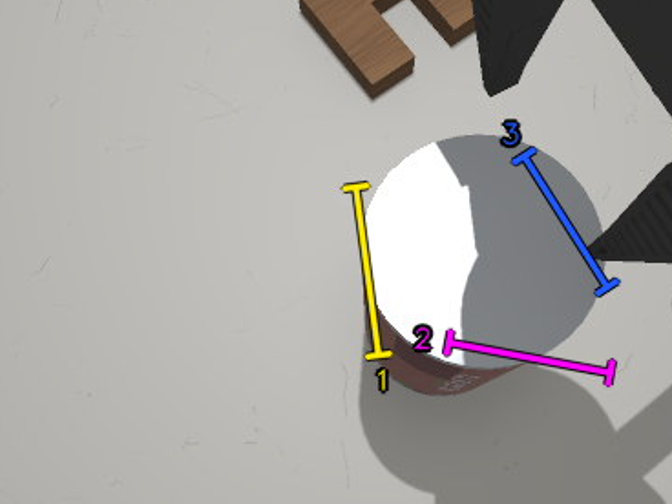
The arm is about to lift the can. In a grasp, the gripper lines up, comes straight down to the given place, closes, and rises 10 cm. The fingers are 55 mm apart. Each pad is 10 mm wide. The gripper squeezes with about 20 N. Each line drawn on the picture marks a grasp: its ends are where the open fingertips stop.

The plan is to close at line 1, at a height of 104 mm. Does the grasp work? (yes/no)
no
